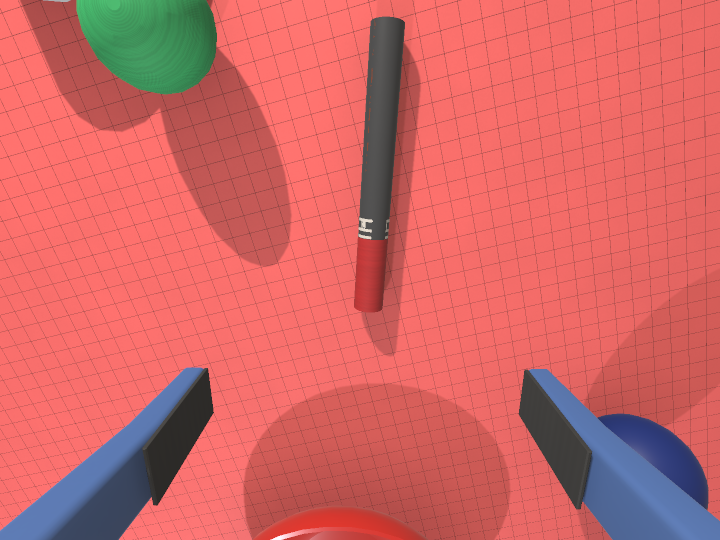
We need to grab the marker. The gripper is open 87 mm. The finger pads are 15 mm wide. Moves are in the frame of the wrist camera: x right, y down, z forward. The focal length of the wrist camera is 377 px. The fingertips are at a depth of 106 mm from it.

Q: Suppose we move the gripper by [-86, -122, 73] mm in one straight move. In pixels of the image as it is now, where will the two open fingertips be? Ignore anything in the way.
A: [91, 85] and [272, 84]

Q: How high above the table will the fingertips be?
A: 11 mm

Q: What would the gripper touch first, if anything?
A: Nothing

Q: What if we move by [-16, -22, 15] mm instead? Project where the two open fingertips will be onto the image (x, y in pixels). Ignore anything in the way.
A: [179, 306] and [450, 307]

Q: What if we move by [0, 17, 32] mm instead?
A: [246, 408] and [483, 410]

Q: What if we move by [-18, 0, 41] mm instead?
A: [205, 356] and [428, 357]

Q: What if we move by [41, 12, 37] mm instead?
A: [356, 391] and [586, 393]

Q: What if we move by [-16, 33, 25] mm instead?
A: [192, 462] and [443, 464]

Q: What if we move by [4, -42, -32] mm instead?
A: [164, 229] and [612, 228]

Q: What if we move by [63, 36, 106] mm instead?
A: [398, 394] and [553, 395]
